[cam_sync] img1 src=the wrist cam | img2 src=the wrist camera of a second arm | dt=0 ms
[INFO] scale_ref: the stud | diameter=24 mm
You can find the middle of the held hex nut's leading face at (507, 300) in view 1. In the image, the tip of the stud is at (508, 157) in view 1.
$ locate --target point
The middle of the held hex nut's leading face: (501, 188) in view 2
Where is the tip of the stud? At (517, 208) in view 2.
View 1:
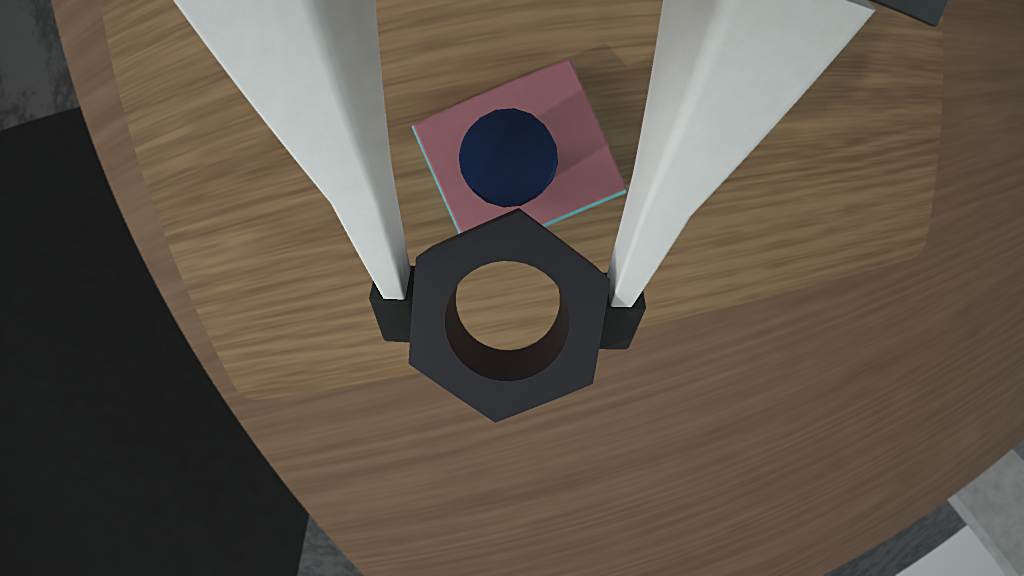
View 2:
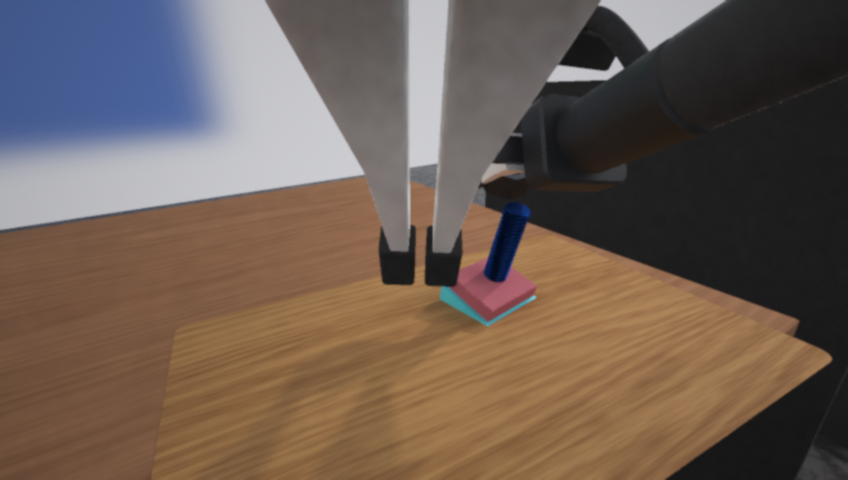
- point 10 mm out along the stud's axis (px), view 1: (507, 154)
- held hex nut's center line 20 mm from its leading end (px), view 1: (507, 322)
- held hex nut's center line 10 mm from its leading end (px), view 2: (504, 178)
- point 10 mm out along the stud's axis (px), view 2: (521, 198)
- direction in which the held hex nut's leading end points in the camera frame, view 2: [-0.16, 0.81, 0.57]
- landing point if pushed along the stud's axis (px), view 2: (501, 189)
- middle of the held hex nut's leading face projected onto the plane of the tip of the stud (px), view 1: (507, 299)
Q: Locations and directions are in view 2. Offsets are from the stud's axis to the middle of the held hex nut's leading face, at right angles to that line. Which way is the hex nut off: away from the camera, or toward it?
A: away
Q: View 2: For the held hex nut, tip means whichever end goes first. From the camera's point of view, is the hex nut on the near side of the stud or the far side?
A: The far side.
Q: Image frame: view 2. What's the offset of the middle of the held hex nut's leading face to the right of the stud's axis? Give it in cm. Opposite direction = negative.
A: -1.90
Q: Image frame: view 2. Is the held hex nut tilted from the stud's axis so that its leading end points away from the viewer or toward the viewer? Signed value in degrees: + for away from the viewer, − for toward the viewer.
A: 0
